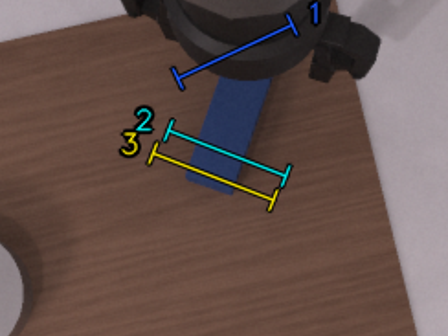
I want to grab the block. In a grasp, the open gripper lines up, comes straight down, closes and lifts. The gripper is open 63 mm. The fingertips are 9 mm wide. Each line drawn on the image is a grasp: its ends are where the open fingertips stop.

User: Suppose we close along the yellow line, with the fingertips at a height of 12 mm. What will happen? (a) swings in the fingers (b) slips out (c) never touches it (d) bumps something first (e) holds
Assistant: e
